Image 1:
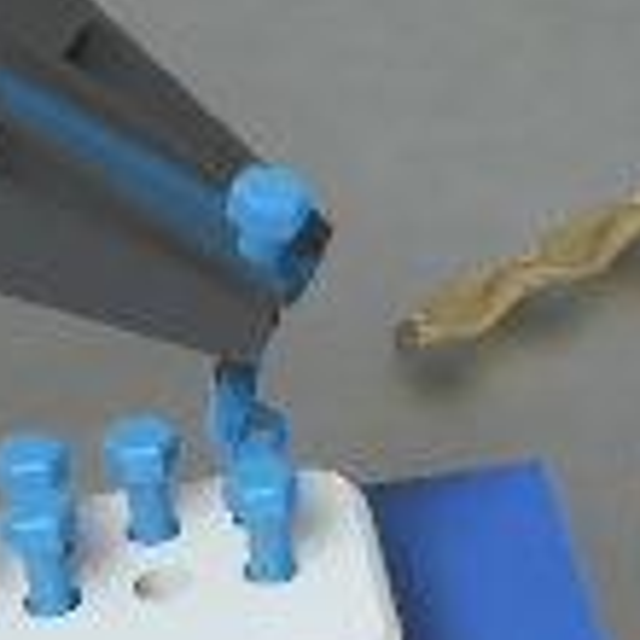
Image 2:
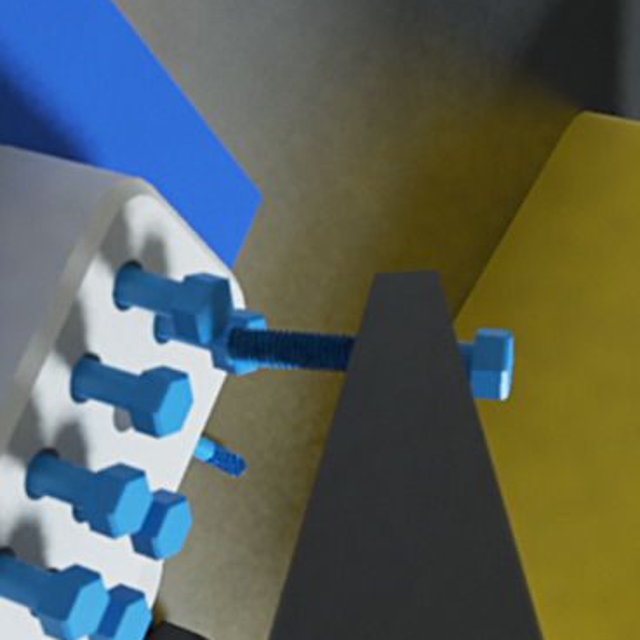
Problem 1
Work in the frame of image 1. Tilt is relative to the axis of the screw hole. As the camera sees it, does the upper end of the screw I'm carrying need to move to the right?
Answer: No
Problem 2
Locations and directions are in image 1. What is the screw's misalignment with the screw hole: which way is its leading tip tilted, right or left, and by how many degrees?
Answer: Left, 14 degrees
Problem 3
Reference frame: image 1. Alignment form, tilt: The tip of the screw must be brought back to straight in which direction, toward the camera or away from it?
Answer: The tip must be brought back 8° toward the camera.
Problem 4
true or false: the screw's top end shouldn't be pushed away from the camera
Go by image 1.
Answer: false
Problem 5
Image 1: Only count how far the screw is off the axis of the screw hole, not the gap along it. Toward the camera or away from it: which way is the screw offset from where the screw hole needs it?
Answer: Away
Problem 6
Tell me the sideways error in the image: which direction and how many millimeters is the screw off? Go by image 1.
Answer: Right, 8.1 mm
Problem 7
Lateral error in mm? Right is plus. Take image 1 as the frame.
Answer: 8.1 mm
